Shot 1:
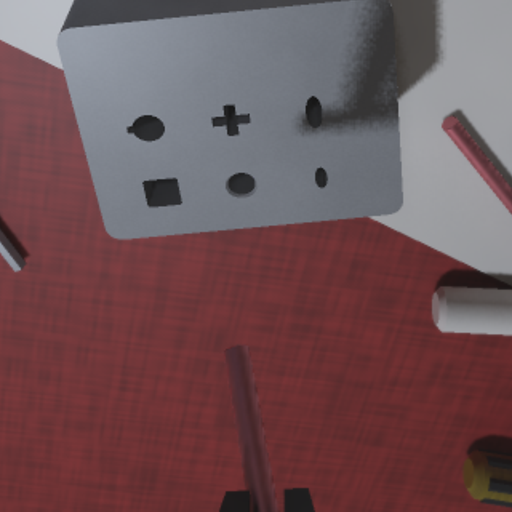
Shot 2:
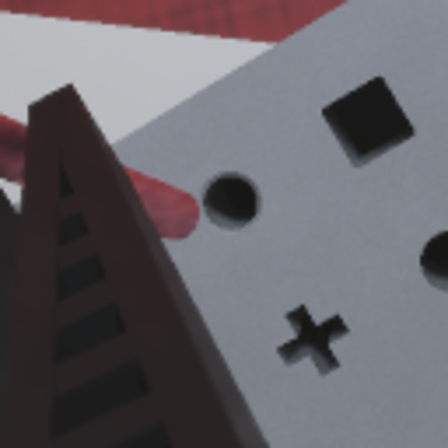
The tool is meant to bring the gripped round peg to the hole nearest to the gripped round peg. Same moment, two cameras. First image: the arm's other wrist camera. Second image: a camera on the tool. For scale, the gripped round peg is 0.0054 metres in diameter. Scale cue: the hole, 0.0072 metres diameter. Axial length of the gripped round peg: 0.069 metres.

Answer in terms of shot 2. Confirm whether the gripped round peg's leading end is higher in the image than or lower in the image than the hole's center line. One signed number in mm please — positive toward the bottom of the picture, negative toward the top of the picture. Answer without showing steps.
-2.4

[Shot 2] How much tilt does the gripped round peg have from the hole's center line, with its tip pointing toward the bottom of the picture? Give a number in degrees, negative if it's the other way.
14.7

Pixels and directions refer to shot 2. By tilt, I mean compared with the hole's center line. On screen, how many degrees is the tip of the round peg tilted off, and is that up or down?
14.7°, down

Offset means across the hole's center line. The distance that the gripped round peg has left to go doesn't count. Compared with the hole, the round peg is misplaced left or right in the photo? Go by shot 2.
Left

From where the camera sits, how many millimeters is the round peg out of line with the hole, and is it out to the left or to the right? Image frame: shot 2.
1.3 mm, to the left

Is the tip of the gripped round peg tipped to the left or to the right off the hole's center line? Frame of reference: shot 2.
Right

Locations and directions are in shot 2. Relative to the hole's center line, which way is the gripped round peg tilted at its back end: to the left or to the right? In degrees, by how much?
Left, 20.4°
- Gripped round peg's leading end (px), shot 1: (236, 348)
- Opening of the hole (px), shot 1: (241, 185)
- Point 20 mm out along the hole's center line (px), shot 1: (239, 245)
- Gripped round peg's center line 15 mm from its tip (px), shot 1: (250, 429)
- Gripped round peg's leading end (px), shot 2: (177, 215)
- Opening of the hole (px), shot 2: (230, 203)
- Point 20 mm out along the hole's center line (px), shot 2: (214, 217)
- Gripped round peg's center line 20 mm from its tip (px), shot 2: (83, 178)
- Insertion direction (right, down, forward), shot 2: [0.21, -0.07, 0.98]
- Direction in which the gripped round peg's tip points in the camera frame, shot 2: [0.53, 0.19, 0.83]
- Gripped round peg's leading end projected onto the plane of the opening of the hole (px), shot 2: (220, 185)
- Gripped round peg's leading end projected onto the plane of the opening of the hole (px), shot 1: (242, 193)
